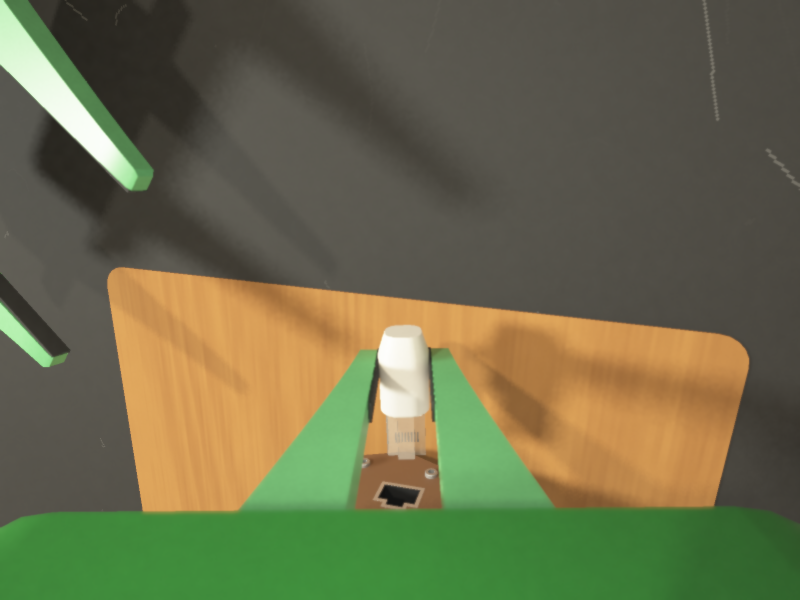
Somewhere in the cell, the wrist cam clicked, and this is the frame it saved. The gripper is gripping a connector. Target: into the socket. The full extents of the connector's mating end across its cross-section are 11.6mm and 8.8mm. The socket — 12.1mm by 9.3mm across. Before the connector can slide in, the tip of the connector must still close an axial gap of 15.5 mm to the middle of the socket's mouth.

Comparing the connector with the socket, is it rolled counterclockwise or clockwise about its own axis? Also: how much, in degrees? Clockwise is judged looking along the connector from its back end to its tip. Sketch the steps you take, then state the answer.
Across its tip, its midline runs from [388, 449] to [425, 449]
Matched to the socket, that would run from [389, 446] to [425, 452]
So it's rolled about 15° counterclockwise
Final answer: Counterclockwise, 15 degrees

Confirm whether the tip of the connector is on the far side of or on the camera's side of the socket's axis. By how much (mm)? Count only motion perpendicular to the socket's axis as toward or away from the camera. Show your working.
Tip at [406, 449], socket at [399, 494]
Gap along the axis ≈ 15.5 mm
Pushed straight in, it lands at [408, 491]
Its miss has a component of 2.0 px away from the camera
Scale that way ≈ 2.05 px/mm
Offset = 2.0 / 2.05 = 1.0 mm
Final answer: Far side, 1.0 mm

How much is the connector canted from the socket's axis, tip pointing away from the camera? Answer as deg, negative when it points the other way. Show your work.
Tip at [406, 449]
30 mm back along its center line: [403, 360]
If it were straight, that would be at [403, 360]
The difference has a component of 0.0 px towards the camera
At about 1.35 px/mm, that's 0.0 / 1.35 = 0.0 mm
Its back end leans asin(0.0 / 30) = 0° that way
Final answer: 0
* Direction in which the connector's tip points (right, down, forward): [0.03, 0.96, 0.28]
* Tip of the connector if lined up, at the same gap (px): [397, 451]
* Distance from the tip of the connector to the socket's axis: 3.1 mm
